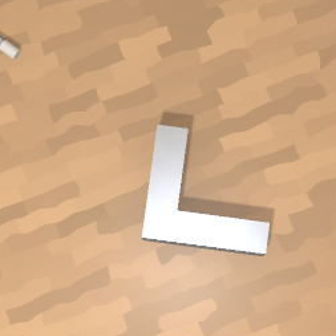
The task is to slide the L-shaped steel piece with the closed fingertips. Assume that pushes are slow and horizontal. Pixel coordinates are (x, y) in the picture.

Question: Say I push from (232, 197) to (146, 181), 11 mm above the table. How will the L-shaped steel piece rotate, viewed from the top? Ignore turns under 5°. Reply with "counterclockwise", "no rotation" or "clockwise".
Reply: counterclockwise
